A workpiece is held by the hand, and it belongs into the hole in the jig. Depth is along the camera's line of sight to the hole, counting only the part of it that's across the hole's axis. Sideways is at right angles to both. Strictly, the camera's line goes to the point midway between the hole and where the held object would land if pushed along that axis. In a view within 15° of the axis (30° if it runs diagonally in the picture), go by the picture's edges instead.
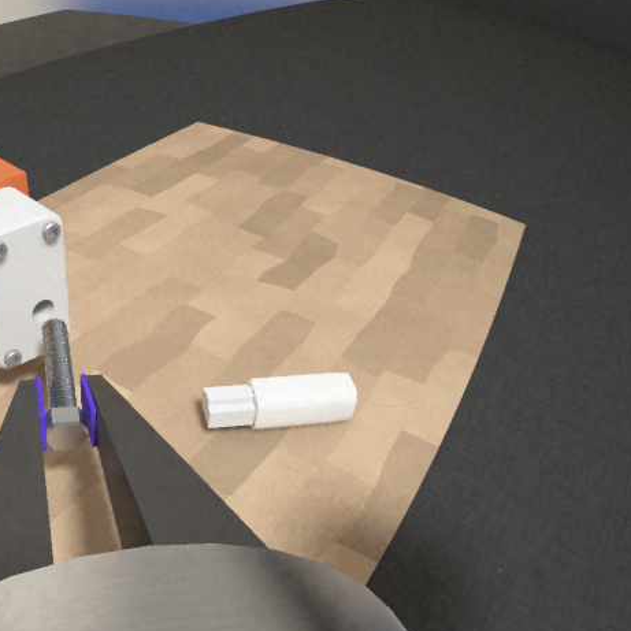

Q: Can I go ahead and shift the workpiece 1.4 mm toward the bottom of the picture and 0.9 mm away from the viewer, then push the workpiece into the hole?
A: No. That move goes the wrong way. Tilt the workpiece's rear end 29 degrees toward the top of the picture and 9 degrees away from the viewer, pivoting on its tip. Move the workpiece 1.4 mm toward the top of the picture and 0.9 mm away from the viewer. Then guide it straight in.

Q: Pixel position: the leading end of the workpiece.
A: [54, 326]

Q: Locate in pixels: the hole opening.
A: [43, 311]

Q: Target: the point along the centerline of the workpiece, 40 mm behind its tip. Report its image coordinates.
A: [65, 432]

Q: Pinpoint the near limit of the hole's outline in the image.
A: [36, 304]

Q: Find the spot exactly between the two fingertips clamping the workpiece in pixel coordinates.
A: [61, 391]

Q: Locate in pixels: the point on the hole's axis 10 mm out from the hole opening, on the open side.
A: [60, 325]

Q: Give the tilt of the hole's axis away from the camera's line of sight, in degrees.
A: 44 degrees

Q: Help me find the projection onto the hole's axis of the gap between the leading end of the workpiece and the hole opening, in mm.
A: 9.2 mm

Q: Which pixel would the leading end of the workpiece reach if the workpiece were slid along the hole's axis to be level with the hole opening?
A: [38, 313]
